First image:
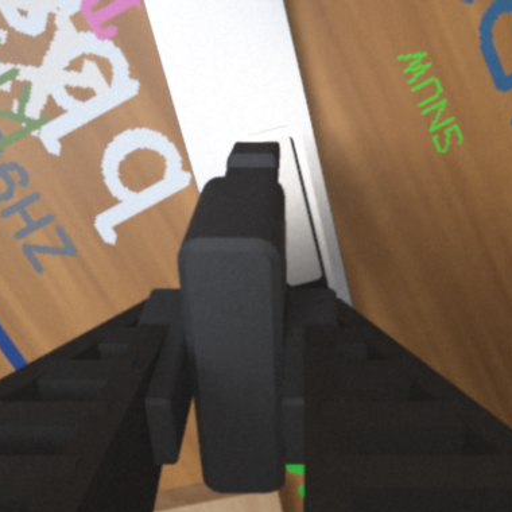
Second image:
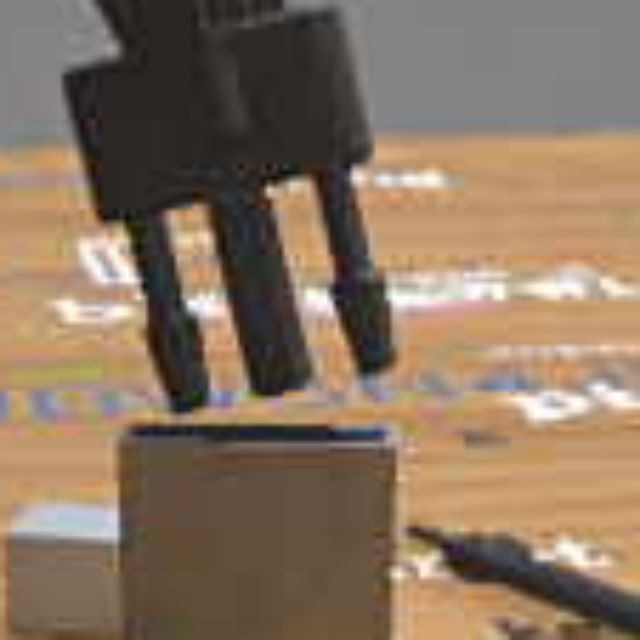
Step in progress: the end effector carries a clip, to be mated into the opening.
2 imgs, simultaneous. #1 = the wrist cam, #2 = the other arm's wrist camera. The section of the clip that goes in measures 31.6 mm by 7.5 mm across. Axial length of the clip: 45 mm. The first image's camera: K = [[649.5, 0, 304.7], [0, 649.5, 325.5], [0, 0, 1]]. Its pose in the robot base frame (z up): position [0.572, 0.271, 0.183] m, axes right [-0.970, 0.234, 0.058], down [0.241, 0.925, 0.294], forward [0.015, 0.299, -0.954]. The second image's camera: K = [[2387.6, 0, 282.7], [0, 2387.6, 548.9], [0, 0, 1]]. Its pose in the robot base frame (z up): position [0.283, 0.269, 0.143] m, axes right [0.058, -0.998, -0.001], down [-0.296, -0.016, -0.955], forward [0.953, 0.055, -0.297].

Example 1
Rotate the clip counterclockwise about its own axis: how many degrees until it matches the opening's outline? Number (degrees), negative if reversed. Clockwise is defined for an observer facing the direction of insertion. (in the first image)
13

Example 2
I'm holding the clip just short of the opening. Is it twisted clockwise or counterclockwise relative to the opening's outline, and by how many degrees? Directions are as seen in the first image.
Clockwise, 13 degrees.

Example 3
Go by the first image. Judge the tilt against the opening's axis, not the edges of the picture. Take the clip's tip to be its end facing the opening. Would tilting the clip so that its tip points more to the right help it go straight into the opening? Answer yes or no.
no

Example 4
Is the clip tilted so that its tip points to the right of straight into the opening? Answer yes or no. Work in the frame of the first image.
yes

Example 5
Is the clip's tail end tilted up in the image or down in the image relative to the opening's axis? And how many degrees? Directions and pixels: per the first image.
15° down

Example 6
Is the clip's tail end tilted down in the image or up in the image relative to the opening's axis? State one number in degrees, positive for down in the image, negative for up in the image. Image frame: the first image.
15

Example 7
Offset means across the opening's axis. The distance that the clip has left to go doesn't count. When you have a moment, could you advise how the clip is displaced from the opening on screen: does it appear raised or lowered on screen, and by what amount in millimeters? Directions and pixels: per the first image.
Raised, 1.7 mm

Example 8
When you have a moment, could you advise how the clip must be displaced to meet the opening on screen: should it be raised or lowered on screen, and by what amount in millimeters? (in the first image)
Lowered, 1.7 mm

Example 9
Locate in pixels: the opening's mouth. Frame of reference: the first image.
(292, 229)

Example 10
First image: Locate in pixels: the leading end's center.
(260, 223)

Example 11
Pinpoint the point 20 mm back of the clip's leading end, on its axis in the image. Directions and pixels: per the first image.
(252, 279)

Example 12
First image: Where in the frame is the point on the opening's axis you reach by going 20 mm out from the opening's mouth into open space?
(298, 250)

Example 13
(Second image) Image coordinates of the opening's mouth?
(258, 433)

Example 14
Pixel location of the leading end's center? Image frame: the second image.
(284, 391)

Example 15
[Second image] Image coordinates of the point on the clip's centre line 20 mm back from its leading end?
(246, 237)

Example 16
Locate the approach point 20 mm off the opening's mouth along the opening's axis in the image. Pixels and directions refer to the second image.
(257, 274)

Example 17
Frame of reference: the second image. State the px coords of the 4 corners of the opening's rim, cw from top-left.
(134, 423), (387, 426), (386, 442), (126, 439)

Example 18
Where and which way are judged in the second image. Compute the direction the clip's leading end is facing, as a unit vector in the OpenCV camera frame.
[0.24, 0.96, 0.16]

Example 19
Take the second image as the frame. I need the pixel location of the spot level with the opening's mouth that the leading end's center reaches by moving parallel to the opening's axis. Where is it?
(284, 423)

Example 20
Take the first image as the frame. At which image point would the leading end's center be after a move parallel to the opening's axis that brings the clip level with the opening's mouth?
(260, 220)

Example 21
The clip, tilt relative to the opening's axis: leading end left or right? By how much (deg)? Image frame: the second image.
14° right

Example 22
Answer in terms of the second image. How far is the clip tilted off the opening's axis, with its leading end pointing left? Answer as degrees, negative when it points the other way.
-14
